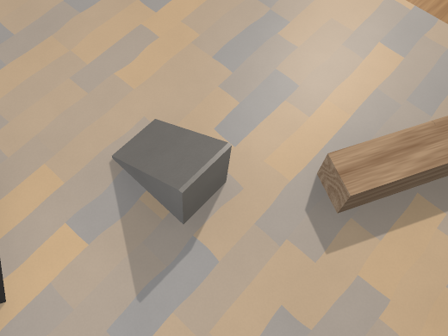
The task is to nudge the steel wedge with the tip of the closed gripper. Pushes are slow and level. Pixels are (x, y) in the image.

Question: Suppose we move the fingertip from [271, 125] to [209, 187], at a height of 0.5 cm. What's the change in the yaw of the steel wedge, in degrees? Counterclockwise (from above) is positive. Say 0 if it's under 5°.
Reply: -31
